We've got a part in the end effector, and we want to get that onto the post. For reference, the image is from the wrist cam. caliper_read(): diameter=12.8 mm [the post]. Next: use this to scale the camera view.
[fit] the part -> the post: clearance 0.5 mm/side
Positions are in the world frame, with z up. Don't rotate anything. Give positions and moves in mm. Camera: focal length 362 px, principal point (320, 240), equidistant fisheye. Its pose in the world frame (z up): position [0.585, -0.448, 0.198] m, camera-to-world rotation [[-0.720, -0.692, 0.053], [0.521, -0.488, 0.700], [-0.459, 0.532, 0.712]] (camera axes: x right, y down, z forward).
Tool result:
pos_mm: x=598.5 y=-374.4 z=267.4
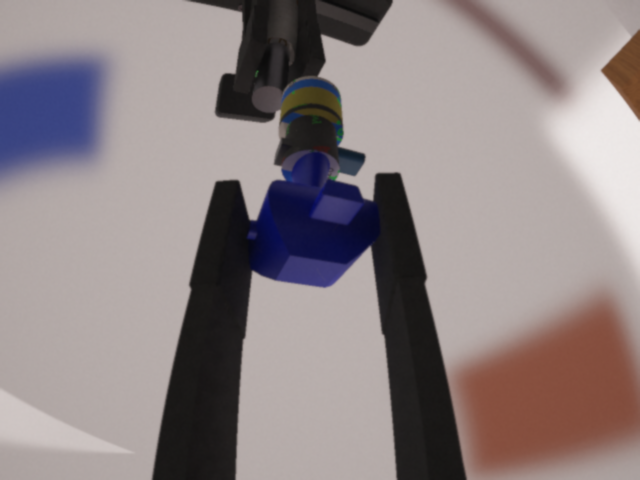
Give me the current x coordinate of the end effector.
598.5
